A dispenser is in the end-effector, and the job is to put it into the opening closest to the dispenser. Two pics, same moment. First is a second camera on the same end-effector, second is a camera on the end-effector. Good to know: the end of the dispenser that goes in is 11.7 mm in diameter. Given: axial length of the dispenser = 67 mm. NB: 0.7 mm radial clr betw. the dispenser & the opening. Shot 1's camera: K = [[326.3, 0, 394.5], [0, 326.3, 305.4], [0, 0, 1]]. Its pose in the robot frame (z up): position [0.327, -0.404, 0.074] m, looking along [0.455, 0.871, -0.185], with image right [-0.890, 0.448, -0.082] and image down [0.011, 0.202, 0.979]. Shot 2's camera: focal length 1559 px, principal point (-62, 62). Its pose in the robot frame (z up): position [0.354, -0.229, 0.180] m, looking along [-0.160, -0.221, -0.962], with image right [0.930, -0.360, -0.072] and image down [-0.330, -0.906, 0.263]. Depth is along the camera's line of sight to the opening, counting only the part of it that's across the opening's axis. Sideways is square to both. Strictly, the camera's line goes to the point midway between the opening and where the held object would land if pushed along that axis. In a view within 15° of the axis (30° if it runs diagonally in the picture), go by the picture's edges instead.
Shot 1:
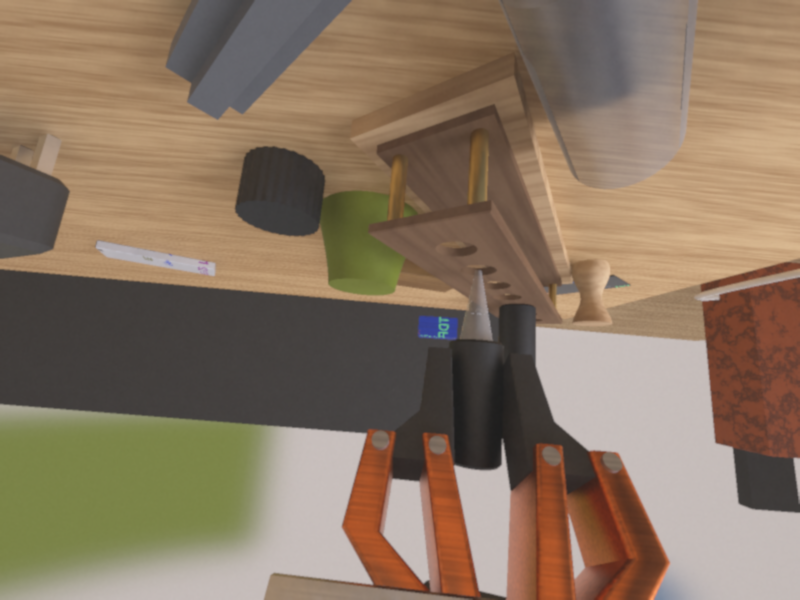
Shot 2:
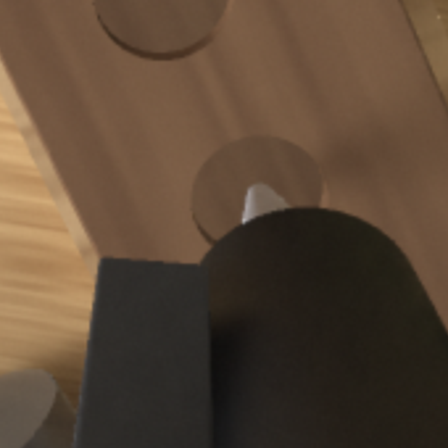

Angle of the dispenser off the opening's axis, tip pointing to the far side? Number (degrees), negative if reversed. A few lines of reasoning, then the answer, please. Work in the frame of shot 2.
Tip at (259, 194)
30 mm back along its center line: (306, 331)
If it were straight, that would be at (308, 326)
The difference has a component of 4.3 px to the far side
At about 11.78 px/mm, that's 4.3 / 11.78 = 0.4 mm
Its back end leans asin(0.4 / 30) = 1° that way, so its tip points to the near side
Final answer: -1
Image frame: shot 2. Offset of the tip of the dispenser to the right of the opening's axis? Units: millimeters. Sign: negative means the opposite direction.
0.2
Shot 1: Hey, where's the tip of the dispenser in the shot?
(478, 271)
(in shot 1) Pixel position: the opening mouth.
(478, 270)
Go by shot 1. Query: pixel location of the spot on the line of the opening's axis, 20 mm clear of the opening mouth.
(476, 323)
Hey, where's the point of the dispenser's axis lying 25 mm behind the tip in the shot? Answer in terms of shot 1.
(476, 337)
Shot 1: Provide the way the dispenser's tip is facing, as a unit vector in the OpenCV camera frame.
[0.08, -0.98, 0.20]
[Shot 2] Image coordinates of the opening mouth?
(259, 200)
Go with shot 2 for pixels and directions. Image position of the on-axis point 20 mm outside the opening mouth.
(288, 282)
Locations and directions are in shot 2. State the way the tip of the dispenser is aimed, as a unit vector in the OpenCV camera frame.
[0.07, -0.28, 0.96]
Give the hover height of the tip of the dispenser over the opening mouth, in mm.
0.2
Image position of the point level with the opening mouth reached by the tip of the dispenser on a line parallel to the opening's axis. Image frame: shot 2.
(259, 193)
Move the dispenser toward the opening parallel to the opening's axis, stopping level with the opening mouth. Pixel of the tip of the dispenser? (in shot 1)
(478, 270)
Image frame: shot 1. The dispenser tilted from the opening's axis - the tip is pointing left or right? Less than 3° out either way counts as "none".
none
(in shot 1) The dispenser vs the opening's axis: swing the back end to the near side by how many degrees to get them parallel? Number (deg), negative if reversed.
-1
